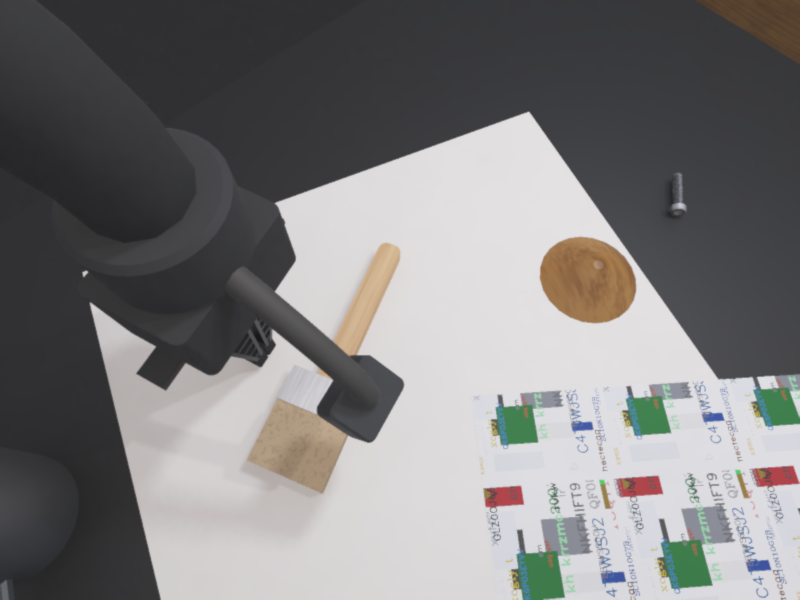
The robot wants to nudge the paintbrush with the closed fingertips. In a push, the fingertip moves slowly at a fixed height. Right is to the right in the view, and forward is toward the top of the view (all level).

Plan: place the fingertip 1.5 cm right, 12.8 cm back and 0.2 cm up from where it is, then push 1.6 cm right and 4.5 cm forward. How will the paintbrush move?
It slides along with almost no turn.
